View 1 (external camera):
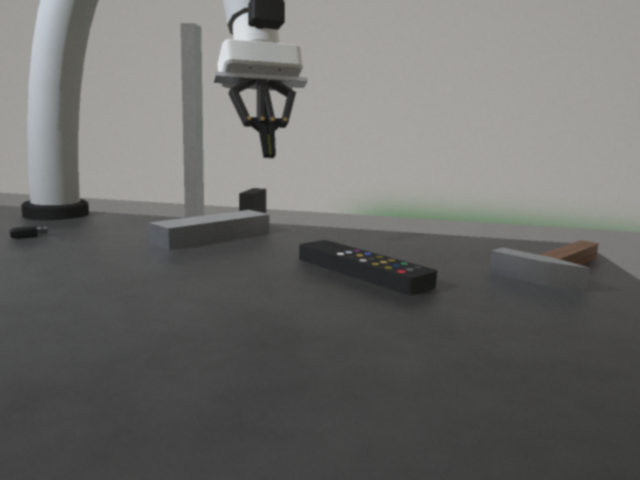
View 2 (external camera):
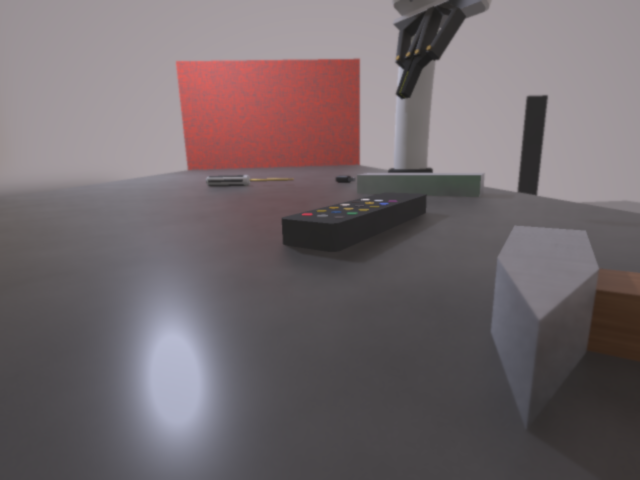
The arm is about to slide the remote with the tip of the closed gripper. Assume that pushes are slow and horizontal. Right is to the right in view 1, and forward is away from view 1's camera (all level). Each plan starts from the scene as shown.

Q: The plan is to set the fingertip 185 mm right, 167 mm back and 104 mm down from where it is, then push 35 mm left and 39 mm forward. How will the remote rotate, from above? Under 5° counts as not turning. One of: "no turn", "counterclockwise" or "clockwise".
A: no turn

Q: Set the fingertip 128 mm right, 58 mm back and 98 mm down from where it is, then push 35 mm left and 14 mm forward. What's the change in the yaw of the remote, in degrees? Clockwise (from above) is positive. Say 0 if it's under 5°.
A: -9

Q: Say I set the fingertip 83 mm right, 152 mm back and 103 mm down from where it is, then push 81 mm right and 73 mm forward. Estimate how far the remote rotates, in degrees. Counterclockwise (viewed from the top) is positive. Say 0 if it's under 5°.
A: 45

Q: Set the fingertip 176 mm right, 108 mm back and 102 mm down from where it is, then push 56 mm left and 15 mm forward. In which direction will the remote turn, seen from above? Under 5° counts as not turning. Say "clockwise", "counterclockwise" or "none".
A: clockwise

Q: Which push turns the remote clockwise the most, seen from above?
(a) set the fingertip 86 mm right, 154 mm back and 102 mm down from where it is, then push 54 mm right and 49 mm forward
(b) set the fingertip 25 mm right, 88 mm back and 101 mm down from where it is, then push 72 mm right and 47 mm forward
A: (b)

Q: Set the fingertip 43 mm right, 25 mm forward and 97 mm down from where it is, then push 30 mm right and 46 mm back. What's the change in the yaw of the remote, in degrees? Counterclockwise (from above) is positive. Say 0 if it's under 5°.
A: 0

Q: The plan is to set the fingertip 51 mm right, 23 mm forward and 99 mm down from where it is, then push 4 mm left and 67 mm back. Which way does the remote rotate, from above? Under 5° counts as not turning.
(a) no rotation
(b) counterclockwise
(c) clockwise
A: b

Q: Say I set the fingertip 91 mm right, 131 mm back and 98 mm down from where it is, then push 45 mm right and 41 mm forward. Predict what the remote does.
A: It slides, and turns counterclockwise by about 30° (seen from above).

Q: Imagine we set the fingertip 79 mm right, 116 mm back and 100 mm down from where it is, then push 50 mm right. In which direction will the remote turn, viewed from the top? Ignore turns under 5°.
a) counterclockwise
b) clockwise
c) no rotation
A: a

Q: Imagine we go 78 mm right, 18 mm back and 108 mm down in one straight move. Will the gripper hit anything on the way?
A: Yes.
